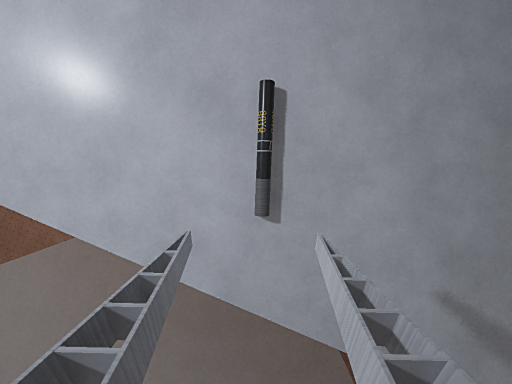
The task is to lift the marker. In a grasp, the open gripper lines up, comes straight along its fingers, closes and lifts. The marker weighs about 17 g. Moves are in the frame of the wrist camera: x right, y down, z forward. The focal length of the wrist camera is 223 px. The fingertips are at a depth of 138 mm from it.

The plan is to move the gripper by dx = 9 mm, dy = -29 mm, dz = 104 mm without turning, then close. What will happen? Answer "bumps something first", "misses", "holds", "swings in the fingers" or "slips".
holds
